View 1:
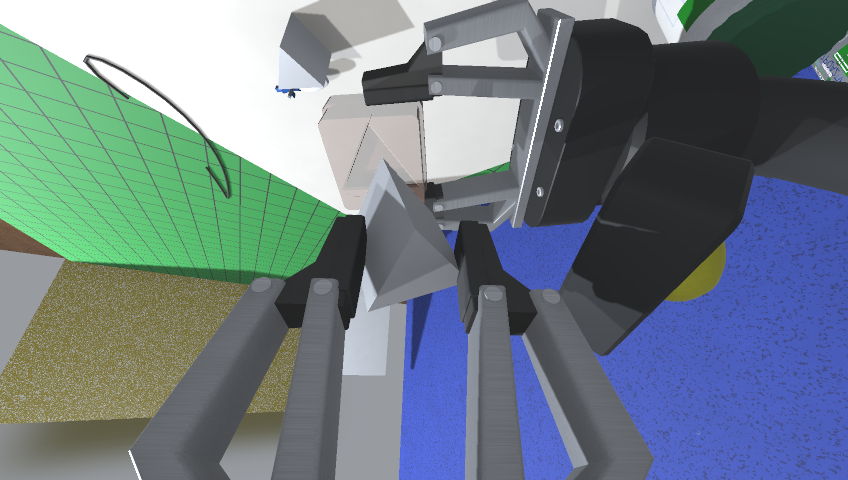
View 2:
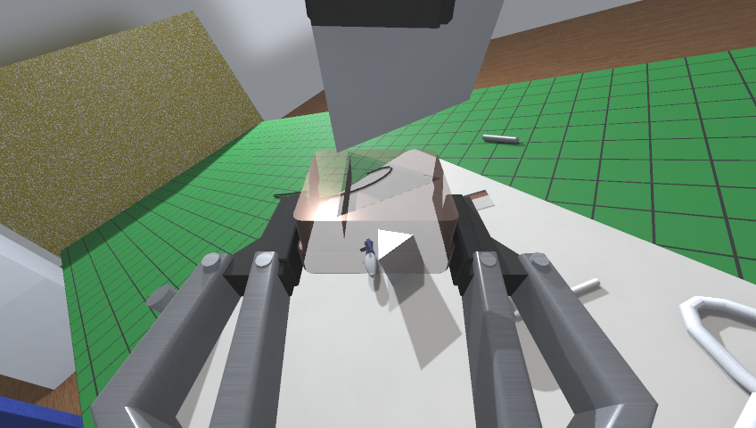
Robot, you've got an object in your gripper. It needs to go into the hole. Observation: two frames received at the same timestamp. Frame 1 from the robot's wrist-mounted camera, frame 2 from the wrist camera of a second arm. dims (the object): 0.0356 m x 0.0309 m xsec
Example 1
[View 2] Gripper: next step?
Tilt the object's tail end 19° away from the camera, pivoting on its leading end. Move the object 2 mm left and 9 mm away from the camera. Then push it straight in.

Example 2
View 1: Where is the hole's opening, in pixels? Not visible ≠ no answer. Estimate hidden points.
[376, 168]

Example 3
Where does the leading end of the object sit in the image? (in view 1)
[389, 203]

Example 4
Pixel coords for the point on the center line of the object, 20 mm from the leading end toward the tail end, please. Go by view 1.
[403, 237]

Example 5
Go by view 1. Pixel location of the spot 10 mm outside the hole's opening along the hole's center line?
[374, 181]

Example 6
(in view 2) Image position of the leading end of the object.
[385, 98]

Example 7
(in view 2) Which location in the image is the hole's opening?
[376, 178]

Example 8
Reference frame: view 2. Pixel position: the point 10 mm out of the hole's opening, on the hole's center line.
[376, 152]

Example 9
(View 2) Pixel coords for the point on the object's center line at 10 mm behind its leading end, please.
[386, 57]

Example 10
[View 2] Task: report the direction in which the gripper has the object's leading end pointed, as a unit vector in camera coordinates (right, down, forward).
[0.00, 0.49, 0.87]

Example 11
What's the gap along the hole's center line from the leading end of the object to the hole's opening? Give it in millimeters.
30 mm

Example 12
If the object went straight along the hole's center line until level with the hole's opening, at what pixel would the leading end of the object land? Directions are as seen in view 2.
[383, 194]

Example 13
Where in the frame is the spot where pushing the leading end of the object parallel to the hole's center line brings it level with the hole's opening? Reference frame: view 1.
[394, 163]

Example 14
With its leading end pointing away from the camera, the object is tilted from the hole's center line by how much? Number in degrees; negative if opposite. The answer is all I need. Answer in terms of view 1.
+5

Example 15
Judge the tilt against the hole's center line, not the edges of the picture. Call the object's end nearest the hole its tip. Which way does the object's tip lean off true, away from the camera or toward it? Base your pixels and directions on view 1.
Away
